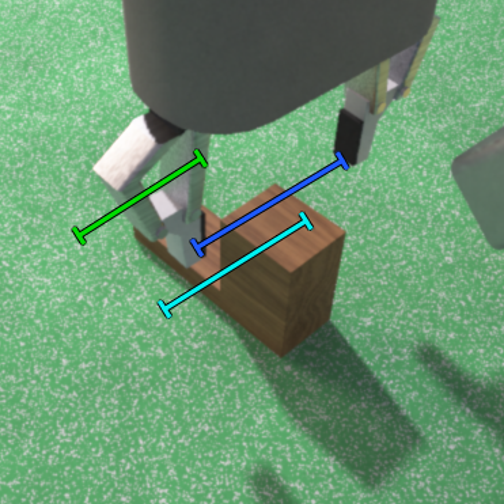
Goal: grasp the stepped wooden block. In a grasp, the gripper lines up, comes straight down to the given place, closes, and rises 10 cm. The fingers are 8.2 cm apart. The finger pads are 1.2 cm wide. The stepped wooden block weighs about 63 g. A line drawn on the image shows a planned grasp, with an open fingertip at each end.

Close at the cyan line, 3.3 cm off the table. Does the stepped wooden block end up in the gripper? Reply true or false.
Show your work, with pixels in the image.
Open fingertips: (164, 309) and (306, 220)
Way in: clear.
The fingers overlap it by 2.5 cm from their tips.
Width at the pads: 3.2 cm
Once gripped, the pads press on it head-on.
Weight: about 63 g
Center of mass: (256, 265), 0.1 cm horizontally from the middle of where it's gripped
The pads can hold that.
Answer: true
